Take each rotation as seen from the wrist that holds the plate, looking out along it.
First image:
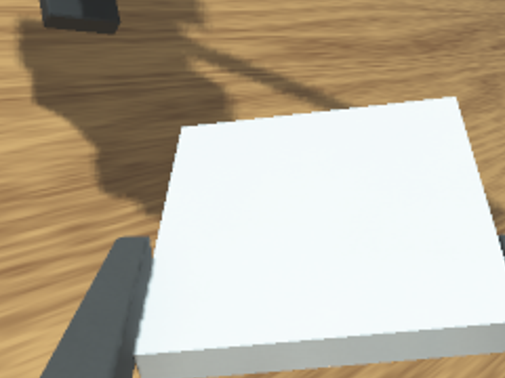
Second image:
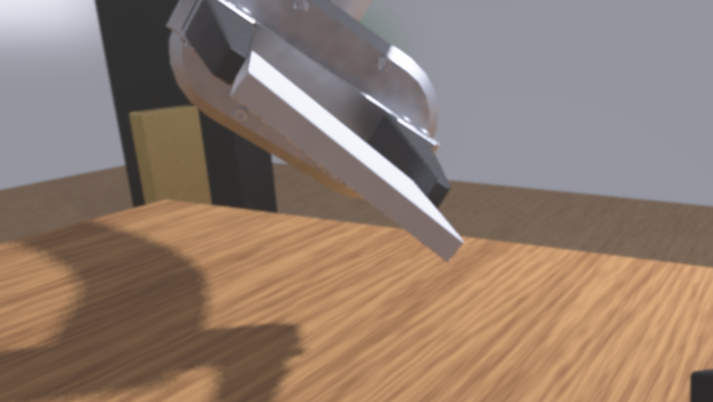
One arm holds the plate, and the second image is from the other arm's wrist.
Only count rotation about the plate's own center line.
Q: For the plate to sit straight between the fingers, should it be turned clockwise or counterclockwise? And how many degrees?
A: 6.7° clockwise
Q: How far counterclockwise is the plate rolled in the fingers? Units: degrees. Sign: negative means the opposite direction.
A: +6.7
